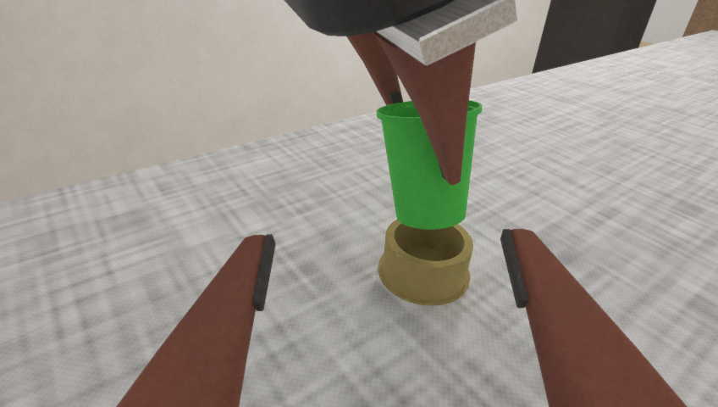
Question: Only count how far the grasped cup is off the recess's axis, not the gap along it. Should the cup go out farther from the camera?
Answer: Yes
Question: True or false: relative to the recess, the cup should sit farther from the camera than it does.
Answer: True
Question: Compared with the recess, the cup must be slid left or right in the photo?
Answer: Right
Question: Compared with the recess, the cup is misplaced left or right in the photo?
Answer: Left
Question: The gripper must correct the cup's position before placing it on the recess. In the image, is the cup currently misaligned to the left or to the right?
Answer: To the left
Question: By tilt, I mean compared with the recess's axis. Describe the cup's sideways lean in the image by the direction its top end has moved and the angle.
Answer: Left, 9°
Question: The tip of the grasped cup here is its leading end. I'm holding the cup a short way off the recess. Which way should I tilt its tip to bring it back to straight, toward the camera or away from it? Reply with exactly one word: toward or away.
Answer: away
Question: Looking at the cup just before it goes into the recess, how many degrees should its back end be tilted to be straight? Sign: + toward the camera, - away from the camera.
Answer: +10°
